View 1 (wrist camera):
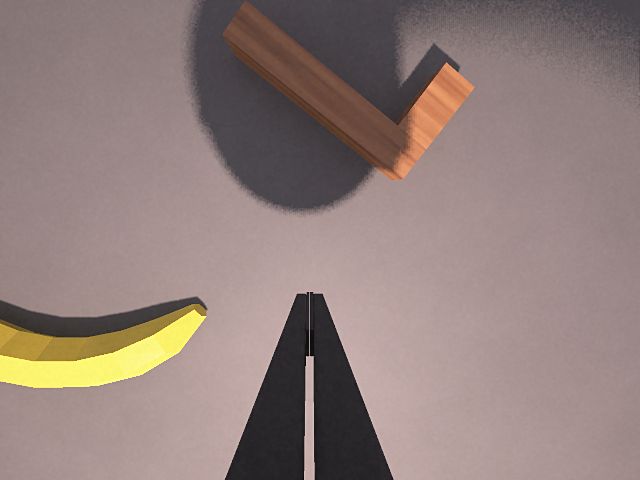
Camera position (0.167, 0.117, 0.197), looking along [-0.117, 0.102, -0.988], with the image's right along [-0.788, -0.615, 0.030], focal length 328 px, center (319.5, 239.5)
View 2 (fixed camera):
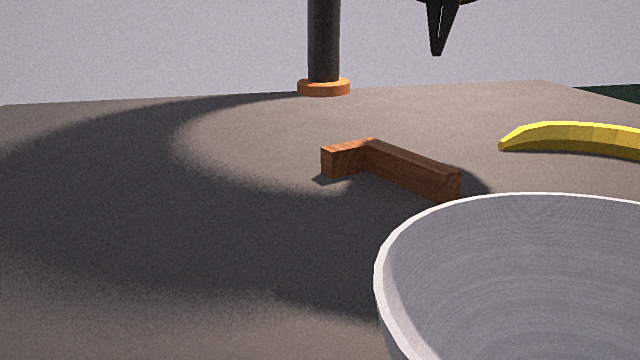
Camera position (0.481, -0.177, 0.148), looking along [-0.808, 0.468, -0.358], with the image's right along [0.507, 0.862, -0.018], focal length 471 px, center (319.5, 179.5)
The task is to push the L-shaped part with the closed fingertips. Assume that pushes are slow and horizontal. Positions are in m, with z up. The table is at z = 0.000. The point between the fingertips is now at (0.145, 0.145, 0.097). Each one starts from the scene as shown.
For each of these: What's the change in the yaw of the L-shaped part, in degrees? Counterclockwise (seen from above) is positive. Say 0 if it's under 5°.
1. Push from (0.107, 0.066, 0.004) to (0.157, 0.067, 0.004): 0
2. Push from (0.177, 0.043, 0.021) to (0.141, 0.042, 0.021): -10
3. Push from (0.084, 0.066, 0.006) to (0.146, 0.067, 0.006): 0
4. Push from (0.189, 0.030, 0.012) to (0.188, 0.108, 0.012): 37
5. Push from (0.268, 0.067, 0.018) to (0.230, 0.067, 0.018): 0
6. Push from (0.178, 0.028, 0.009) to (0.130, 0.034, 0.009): -25
